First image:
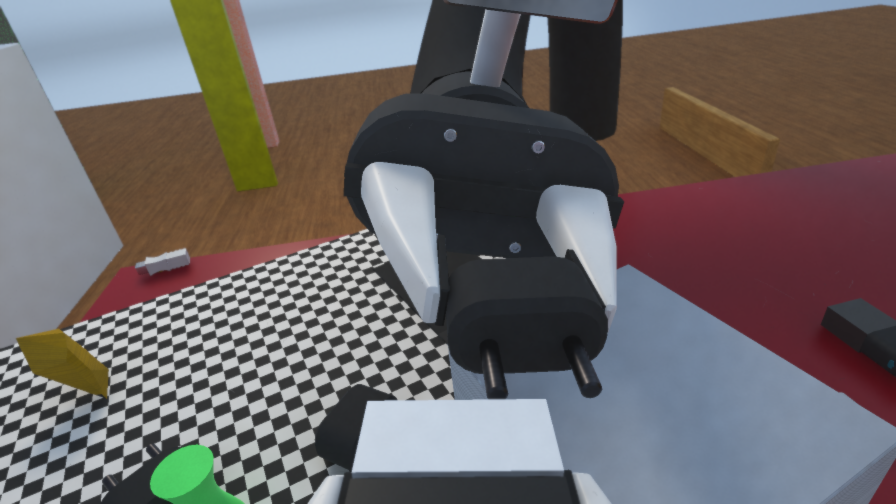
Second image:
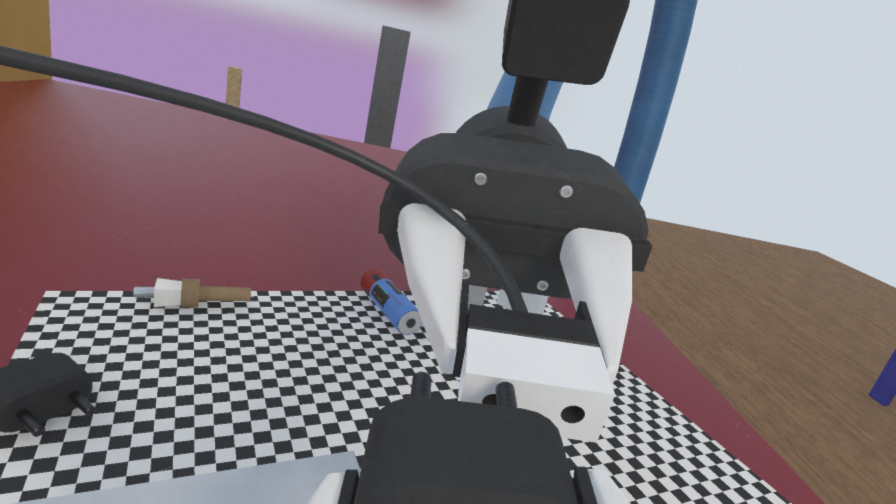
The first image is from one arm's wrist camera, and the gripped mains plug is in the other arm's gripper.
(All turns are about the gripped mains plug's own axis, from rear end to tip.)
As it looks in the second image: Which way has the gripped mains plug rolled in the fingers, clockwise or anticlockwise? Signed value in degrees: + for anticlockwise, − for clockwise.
-9.6
